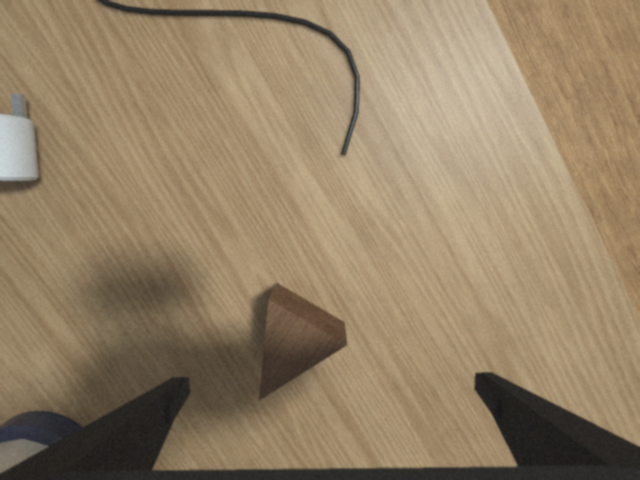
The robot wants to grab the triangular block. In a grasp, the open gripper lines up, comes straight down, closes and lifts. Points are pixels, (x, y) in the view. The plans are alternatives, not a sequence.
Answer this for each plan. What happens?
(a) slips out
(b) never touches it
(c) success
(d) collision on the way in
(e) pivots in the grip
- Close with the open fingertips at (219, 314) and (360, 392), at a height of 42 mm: b
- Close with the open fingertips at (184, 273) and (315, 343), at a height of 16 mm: d
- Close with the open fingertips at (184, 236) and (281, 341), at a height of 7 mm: d
